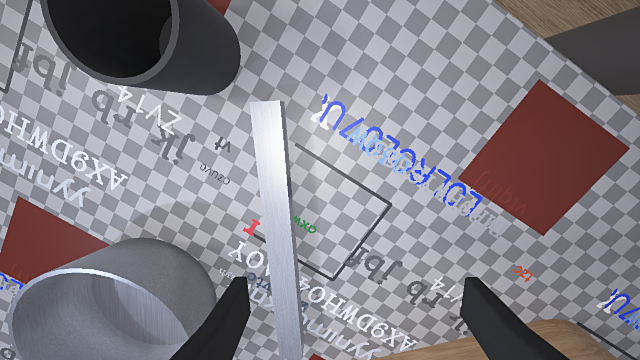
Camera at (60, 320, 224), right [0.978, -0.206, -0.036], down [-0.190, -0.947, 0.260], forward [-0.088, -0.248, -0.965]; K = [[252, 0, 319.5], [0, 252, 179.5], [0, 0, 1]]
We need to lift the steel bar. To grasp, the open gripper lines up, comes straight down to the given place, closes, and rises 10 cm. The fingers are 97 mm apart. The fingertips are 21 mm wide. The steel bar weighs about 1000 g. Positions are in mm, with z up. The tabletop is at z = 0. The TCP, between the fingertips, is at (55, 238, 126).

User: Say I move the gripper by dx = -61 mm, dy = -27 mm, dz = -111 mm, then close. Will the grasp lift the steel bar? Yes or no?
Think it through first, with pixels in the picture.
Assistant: Open fingertips: (230, 245) and (334, 245)
Their height above the table: 15 mm
Way in: clear.
The fingers overlap it by 6 mm from their tips.
Width at the pads: 24 mm
Once gripped, the pads press on it head-on.
Weight: about 1000 g
Center of mass: (281, 243), 1 mm horizontally from the middle of where it's gripped
The pads can hold that.
Answer: Yes
